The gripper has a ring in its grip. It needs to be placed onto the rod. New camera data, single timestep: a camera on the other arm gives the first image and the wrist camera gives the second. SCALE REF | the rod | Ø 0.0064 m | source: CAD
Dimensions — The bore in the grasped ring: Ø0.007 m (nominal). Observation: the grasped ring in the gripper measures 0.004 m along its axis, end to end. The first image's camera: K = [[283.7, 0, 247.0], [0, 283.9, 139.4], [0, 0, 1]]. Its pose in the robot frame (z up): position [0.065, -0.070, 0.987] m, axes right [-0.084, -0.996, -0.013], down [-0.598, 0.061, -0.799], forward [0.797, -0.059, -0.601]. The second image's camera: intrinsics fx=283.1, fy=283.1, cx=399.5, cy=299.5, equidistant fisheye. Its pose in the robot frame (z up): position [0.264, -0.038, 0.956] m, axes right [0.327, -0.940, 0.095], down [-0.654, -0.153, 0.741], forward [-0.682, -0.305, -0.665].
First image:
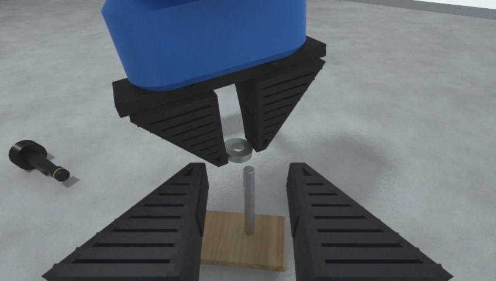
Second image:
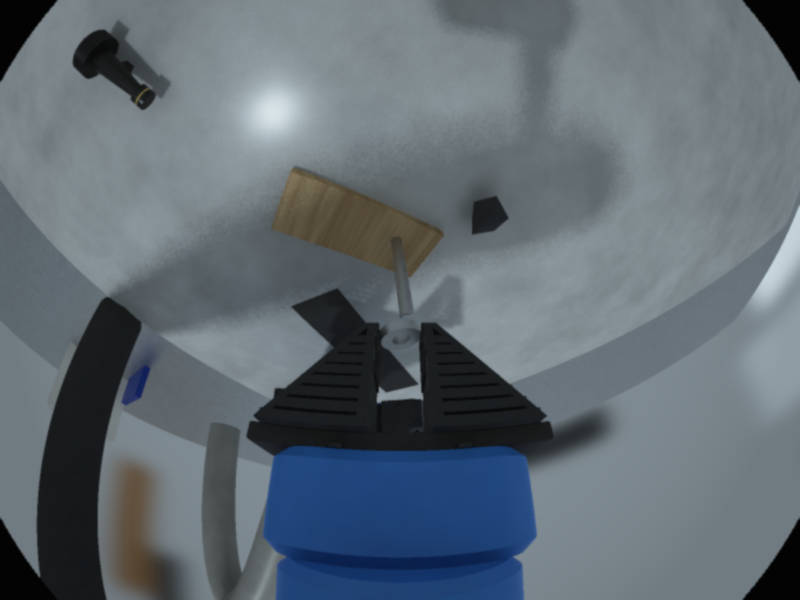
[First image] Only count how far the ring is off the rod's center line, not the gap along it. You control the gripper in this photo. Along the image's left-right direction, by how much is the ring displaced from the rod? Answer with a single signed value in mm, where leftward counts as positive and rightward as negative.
+6 mm
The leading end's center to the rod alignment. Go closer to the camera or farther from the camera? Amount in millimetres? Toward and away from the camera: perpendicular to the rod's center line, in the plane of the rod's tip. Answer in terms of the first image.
Closer, 3 mm
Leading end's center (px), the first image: [237, 153]
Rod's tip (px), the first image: [248, 169]
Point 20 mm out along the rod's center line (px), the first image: [248, 139]
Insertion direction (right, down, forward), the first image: [0.01, 0.80, 0.60]
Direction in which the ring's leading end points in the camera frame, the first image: [-0.11, 0.80, 0.60]
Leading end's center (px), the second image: [398, 330]
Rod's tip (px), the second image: [407, 318]
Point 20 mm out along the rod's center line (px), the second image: [413, 359]
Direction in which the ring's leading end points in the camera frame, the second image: [-0.21, -0.76, 0.62]
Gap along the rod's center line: 9 mm
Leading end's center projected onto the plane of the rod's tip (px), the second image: [396, 312]
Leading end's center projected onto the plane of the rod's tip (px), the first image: [237, 166]
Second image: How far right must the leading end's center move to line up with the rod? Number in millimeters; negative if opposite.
4
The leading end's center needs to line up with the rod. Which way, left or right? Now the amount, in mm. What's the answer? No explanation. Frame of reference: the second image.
Right, 4 mm
